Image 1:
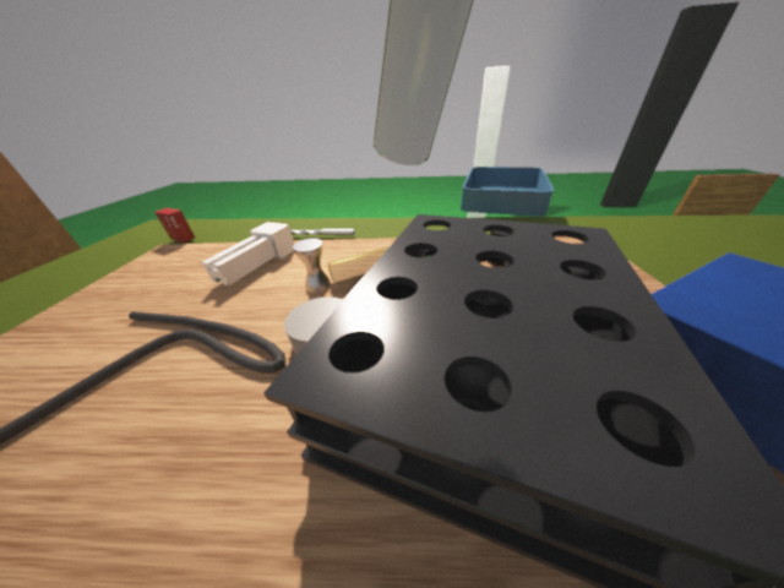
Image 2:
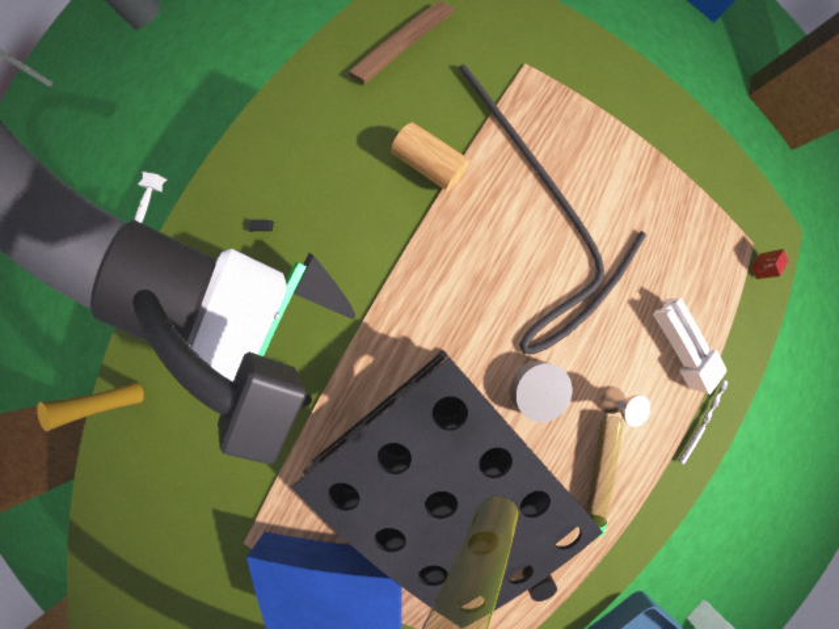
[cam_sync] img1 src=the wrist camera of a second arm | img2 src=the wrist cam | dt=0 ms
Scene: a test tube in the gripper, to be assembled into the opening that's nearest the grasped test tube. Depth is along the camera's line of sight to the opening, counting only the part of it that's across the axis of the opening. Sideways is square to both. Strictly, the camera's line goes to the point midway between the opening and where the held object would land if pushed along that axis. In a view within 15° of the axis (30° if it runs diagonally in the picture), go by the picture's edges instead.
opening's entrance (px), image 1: (396, 287)
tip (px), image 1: (401, 152)
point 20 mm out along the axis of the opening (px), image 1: (394, 252)
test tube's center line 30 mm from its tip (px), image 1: (426, 25)
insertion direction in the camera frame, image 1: [0.04, 0.80, 0.60]
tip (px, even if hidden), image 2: (498, 511)
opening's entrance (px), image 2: (495, 463)
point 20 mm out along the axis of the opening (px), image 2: (502, 476)
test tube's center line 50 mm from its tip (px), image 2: (472, 585)
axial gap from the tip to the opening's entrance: 0.0620 m
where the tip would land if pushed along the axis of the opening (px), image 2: (478, 461)
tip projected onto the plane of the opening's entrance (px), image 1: (405, 299)
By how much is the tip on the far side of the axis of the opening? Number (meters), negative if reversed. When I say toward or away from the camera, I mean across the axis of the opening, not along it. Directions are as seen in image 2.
-0.0061
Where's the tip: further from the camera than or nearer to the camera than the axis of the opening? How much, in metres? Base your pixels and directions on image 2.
nearer, 0.0061 m
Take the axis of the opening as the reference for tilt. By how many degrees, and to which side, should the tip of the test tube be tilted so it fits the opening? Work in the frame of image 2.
20° to the left
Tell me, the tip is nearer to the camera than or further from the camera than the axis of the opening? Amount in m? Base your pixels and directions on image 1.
nearer, 0.0106 m
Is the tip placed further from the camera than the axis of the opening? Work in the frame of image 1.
no
